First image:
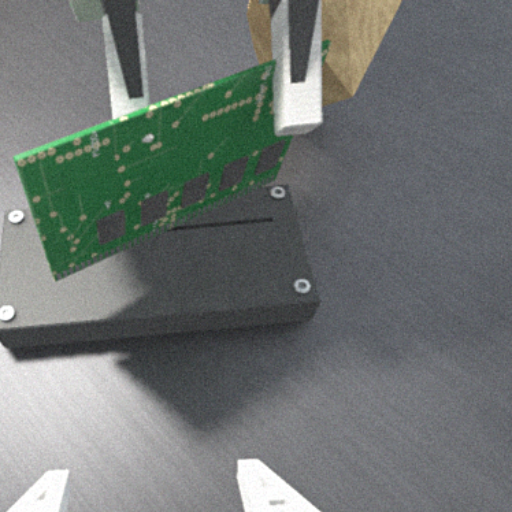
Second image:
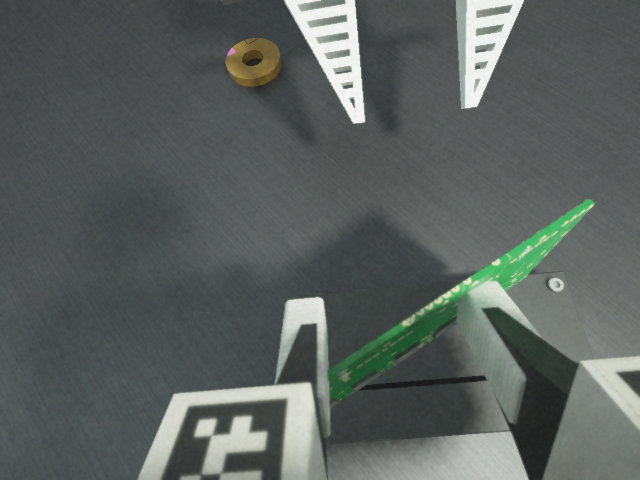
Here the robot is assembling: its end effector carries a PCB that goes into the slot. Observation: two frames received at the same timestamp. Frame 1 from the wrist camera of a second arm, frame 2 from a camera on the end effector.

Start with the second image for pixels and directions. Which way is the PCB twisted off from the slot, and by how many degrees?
Counterclockwise, 27°

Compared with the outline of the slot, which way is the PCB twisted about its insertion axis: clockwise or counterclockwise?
It's twisted counterclockwise.

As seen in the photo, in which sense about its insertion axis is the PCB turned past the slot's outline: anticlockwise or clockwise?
anticlockwise

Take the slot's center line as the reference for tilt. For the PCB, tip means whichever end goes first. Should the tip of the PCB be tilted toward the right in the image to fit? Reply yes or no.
no

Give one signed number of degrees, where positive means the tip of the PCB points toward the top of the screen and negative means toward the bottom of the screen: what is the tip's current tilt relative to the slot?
-5

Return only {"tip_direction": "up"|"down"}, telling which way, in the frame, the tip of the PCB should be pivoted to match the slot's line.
{"tip_direction": "up"}

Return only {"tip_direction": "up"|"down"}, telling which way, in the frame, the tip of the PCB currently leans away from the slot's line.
{"tip_direction": "down"}

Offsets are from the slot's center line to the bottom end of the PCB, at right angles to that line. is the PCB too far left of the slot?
yes

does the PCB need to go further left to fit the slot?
no

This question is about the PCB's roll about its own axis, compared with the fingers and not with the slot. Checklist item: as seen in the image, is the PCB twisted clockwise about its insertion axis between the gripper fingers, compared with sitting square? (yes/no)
No

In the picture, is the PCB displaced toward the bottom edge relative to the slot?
No
